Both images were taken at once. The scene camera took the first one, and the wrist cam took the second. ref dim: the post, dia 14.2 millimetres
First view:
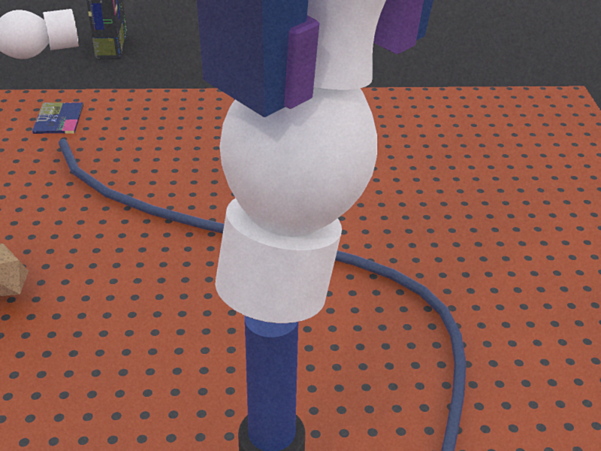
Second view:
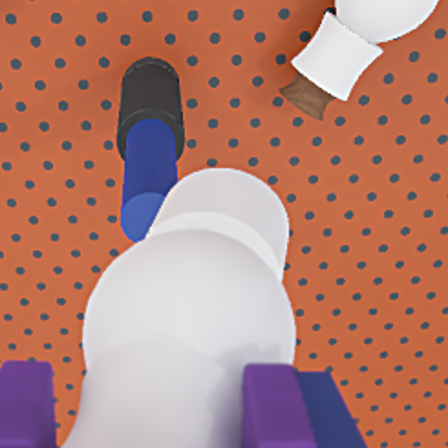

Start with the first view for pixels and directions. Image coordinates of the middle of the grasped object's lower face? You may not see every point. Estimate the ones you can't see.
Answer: (270, 290)

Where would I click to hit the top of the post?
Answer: (271, 317)

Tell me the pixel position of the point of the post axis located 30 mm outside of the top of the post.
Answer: (271, 228)

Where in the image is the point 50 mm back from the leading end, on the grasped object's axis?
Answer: (312, 74)

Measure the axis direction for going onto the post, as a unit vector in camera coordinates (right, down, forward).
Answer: [-0.02, 0.77, 0.64]

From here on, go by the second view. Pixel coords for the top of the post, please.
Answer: (150, 220)

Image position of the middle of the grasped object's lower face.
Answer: (223, 227)

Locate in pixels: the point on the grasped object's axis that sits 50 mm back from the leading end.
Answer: (166, 403)

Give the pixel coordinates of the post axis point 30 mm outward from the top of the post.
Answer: (150, 291)

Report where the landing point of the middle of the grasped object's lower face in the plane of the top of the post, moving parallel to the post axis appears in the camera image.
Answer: (212, 167)

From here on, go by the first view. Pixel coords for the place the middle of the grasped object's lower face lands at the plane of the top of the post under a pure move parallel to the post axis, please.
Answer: (270, 374)

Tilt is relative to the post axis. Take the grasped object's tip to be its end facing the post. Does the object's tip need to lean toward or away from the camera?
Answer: It needs to lean away from the camera.

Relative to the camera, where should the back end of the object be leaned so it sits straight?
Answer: Toward the camera

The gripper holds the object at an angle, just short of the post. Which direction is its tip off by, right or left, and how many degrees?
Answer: Left, 9.5 degrees

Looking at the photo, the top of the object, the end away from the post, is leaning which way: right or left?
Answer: right

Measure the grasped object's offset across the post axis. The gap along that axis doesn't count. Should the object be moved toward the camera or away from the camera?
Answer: away from the camera

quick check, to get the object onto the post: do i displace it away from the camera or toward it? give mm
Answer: away from the camera, 19.4 mm
